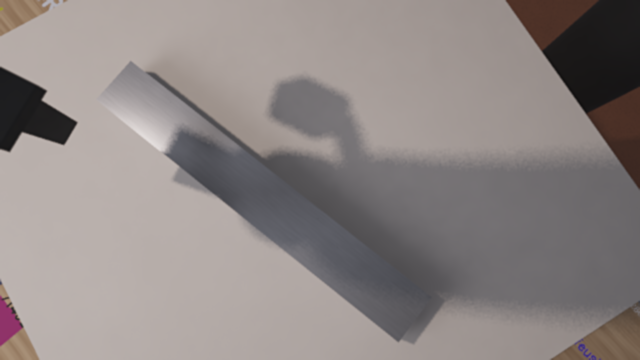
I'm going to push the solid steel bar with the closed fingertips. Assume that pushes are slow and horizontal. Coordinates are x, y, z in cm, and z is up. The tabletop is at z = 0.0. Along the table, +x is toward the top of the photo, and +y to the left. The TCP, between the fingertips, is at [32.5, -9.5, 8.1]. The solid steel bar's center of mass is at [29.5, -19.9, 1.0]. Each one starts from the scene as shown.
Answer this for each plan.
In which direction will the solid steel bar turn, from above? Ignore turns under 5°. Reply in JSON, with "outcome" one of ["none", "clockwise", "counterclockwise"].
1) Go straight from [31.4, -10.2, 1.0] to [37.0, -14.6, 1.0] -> {"outcome": "clockwise"}
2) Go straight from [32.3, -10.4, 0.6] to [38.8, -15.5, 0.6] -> {"outcome": "clockwise"}
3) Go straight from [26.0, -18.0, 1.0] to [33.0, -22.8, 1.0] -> {"outcome": "counterclockwise"}
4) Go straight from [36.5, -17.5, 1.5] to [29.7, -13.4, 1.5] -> {"outcome": "counterclockwise"}
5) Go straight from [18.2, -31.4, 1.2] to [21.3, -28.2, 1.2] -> {"outcome": "none"}
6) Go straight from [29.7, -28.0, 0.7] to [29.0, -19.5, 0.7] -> {"outcome": "clockwise"}
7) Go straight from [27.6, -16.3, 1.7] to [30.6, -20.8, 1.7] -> {"outcome": "clockwise"}
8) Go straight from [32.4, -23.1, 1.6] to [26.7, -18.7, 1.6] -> {"outcome": "clockwise"}
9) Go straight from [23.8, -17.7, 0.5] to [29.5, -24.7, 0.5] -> {"outcome": "counterclockwise"}
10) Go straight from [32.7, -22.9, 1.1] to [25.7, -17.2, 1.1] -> {"outcome": "clockwise"}
